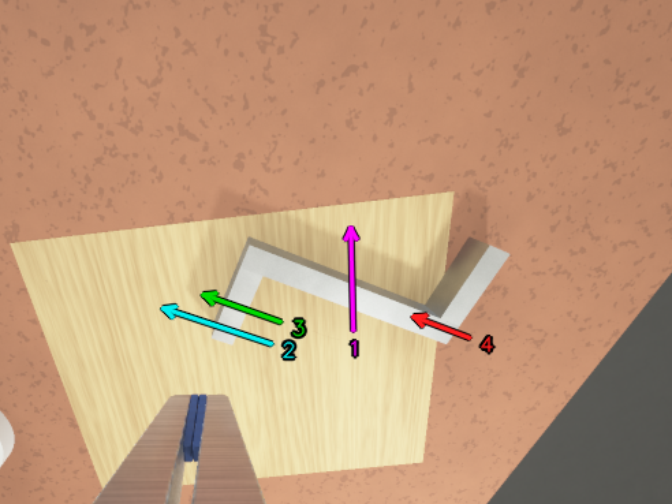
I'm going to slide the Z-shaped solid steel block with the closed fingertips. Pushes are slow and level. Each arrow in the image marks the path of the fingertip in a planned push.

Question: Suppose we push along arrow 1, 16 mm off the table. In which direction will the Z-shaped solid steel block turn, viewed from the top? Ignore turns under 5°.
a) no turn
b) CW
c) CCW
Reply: c
